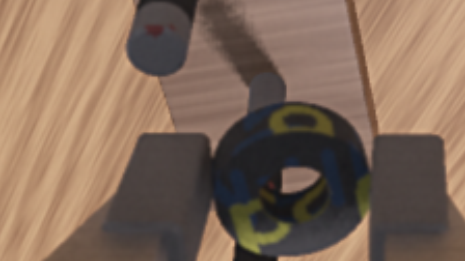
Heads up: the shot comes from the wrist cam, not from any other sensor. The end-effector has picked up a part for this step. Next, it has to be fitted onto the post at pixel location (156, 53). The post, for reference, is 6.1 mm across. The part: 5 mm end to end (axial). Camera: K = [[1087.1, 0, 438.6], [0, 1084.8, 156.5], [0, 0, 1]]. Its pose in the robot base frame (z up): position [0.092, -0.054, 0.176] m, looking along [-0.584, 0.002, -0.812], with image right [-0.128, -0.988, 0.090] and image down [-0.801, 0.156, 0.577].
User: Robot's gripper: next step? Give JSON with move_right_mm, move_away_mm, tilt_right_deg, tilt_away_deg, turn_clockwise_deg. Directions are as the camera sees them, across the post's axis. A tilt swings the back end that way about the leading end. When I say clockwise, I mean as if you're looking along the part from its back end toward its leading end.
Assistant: {"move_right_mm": -14.6, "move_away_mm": -8.3, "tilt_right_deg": -7, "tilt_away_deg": 1, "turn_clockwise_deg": 0}
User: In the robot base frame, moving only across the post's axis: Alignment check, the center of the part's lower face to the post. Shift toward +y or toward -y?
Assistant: +y
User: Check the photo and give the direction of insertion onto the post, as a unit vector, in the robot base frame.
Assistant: [0.00, 0.00, -1.00]
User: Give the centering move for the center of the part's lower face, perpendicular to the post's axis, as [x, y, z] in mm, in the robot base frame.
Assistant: [12.8, 10.9, 0.0]
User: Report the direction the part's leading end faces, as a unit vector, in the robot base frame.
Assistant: [0.03, 0.12, -0.99]
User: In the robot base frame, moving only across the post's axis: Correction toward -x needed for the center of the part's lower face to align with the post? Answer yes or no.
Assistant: no
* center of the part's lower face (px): (289, 164)
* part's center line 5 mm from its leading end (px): (294, 193)
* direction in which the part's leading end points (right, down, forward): [-0.21, -0.58, 0.79]
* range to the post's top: 11.3 cm
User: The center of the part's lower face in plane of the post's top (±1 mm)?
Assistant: no
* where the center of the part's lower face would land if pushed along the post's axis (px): (290, 139)
